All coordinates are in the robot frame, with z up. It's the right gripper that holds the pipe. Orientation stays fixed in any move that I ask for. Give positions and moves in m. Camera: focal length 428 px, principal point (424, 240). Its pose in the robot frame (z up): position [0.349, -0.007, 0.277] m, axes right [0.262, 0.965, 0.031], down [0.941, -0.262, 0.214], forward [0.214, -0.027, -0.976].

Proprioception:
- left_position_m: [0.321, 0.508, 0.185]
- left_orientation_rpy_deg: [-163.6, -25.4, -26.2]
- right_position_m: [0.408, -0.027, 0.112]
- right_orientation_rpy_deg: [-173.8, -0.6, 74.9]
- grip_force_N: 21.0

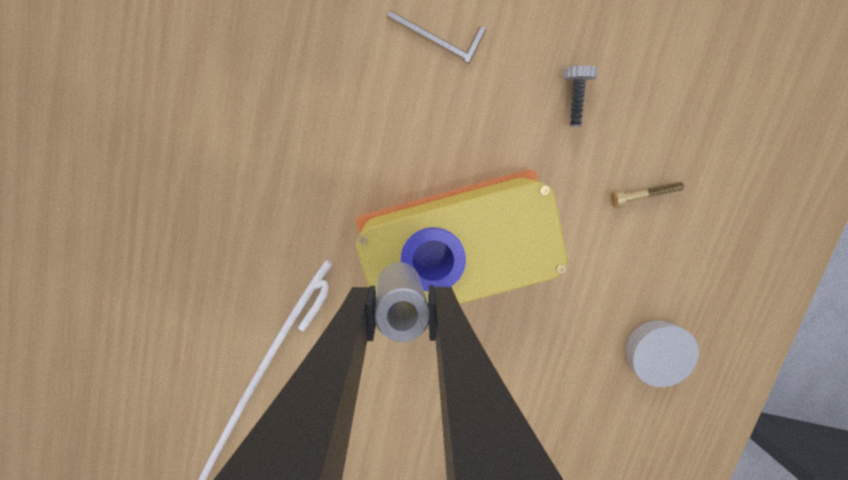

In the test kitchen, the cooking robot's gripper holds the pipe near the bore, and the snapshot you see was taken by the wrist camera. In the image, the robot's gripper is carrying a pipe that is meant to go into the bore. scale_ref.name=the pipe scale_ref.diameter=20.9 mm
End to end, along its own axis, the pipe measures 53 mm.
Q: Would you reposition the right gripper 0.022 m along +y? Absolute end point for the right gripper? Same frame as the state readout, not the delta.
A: [0.408, -0.005, 0.112]
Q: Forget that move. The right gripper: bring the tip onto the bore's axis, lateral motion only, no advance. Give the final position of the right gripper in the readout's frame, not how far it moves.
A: [0.407, -0.008, 0.112]
